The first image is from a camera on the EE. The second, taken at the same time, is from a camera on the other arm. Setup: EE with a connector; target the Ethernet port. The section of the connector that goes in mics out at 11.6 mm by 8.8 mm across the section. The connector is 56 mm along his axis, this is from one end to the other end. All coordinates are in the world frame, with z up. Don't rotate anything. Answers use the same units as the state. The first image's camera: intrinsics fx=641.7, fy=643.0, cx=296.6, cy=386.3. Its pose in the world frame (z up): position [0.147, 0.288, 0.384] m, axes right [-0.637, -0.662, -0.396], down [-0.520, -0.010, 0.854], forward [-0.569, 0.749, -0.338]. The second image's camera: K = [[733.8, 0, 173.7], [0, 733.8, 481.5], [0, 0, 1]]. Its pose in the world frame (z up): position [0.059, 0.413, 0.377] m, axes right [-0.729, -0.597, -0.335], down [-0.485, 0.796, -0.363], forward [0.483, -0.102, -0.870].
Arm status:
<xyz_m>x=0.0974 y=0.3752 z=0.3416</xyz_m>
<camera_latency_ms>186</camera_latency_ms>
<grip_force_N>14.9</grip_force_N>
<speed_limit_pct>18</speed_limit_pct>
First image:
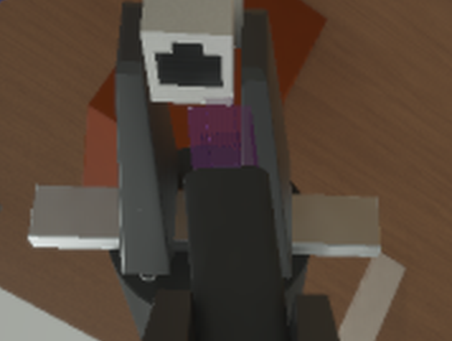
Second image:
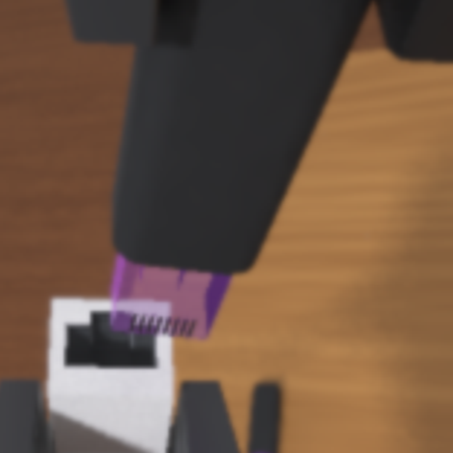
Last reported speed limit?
18%
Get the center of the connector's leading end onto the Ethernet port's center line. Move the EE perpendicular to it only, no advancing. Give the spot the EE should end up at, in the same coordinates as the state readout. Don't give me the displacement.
x=0.1029 y=0.3771 z=0.3439
